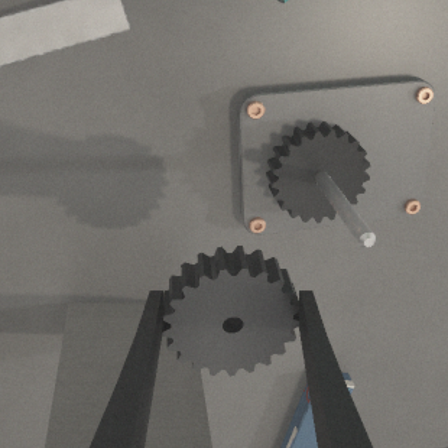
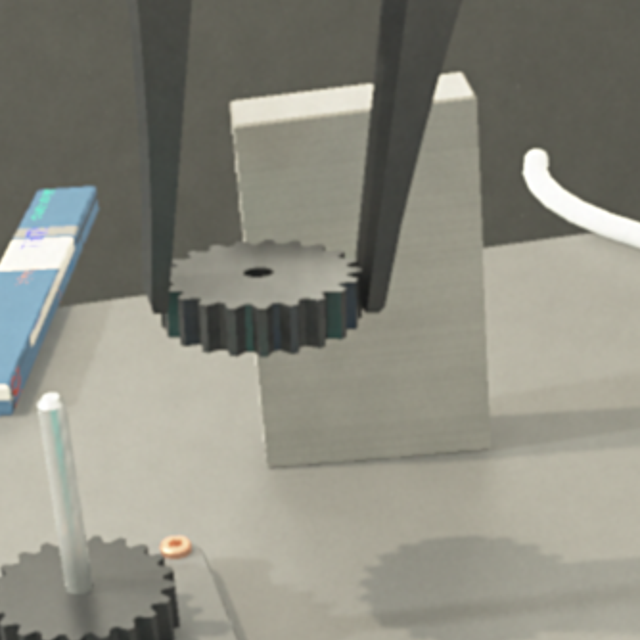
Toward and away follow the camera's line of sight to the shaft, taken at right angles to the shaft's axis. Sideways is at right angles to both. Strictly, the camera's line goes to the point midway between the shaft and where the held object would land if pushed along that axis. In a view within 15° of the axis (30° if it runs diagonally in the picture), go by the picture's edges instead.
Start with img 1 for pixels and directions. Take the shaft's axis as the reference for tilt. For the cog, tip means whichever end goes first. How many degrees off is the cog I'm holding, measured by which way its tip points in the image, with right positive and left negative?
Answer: 4.2°
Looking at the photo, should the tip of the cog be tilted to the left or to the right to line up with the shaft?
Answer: To the left.
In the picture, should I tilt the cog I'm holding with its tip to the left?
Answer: Yes
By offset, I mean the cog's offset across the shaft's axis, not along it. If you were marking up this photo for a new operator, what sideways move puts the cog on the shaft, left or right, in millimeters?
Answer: Right, 43.3 mm
